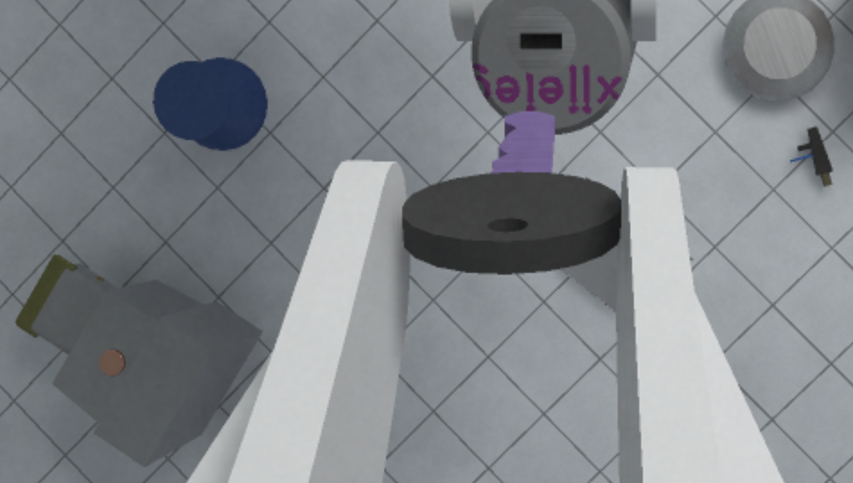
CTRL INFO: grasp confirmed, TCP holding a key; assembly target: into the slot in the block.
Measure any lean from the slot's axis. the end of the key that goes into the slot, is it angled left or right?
left
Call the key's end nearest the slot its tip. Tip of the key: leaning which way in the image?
Left
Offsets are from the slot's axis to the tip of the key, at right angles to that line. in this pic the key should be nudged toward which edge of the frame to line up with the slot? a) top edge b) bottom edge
a
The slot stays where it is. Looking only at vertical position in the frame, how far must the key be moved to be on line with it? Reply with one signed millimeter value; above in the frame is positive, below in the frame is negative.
+1.7 mm
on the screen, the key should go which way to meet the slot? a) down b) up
b
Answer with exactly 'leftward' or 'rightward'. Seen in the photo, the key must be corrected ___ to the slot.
leftward
